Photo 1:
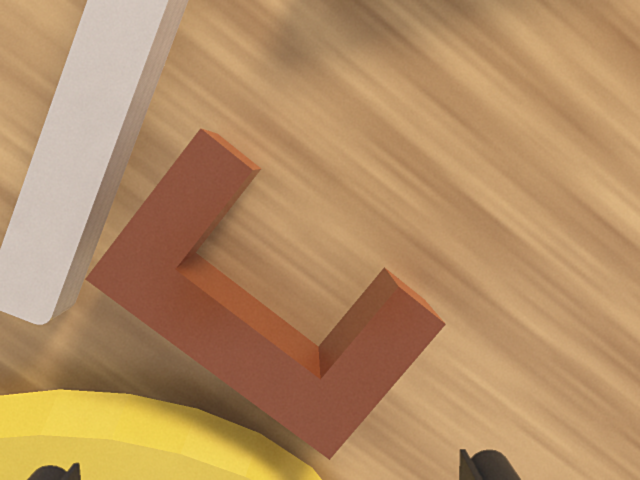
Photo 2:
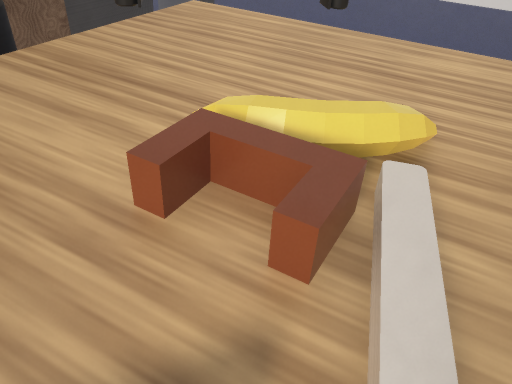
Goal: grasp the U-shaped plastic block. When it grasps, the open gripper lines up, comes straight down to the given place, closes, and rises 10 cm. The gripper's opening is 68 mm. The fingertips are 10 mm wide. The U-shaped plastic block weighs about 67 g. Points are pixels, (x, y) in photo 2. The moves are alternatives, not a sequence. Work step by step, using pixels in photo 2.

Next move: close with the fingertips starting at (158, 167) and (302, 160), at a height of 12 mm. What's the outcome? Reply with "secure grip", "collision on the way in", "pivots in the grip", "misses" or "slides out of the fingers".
Way in: a finger hits the U-shaped plastic block at (155, 143).
Answer: collision on the way in

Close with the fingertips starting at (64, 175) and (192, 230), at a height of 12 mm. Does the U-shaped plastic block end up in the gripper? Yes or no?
Way in: clear.
Between the pads: nothing. They close 5 mm to the side of it.
Answer: No

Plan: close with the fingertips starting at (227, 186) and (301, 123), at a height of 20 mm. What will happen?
Way in: a finger hits the banana at (305, 112).
Answer: A finger hits the banana on the way in.
